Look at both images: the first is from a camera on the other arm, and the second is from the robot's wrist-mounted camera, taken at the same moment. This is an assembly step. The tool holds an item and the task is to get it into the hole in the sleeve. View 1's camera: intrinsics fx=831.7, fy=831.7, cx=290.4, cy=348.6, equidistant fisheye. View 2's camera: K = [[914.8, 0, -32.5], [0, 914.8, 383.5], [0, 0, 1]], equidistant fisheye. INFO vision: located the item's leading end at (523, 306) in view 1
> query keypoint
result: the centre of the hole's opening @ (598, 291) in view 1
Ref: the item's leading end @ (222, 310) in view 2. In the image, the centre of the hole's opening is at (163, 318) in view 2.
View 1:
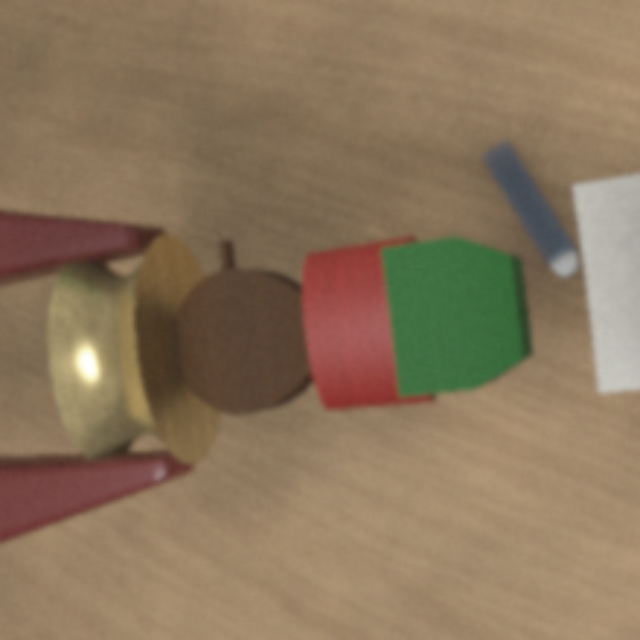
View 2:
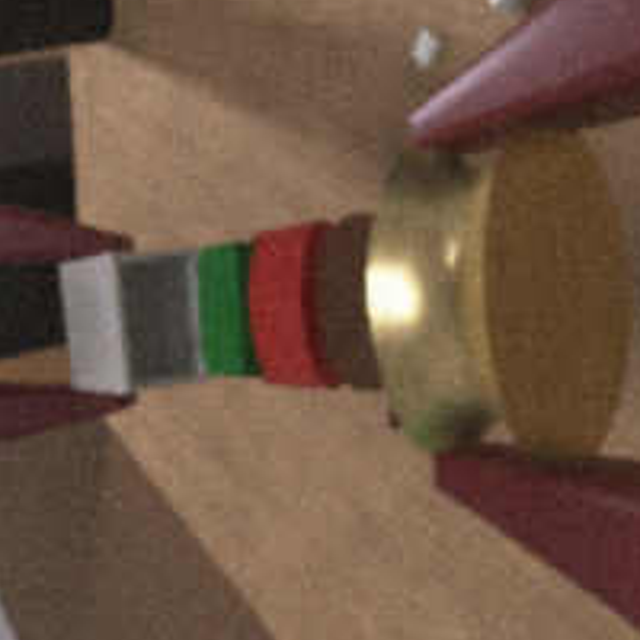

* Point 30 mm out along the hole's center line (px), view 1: (393, 318)
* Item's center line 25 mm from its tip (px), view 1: (361, 326)
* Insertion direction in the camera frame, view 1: [0.86, -0.11, -0.50]
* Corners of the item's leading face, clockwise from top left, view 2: (195, 270), (243, 269), (248, 349), (201, 353)
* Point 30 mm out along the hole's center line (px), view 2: (257, 311)
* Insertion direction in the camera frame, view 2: [-0.30, -0.03, 0.95]
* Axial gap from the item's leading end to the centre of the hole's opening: 12 mm
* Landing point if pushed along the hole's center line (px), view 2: (187, 313)
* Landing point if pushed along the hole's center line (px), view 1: (604, 296)
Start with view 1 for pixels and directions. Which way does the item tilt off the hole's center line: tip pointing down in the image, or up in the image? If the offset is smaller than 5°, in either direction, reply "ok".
ok
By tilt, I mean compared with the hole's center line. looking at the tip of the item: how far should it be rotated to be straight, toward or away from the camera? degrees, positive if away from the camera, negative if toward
-4°
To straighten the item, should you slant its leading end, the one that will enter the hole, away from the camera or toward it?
toward
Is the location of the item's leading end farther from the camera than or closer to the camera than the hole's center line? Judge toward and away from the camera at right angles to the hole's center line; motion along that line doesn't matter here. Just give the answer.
Farther
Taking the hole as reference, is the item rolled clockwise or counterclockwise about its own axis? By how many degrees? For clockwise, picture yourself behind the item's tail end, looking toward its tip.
3° clockwise
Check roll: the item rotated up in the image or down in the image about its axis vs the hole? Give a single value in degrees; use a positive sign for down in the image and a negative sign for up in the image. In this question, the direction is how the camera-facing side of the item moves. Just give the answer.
3
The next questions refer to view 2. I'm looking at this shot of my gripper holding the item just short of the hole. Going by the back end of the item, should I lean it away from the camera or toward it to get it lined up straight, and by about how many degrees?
Away from the camera, 4°
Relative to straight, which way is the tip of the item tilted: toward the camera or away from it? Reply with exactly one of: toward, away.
away
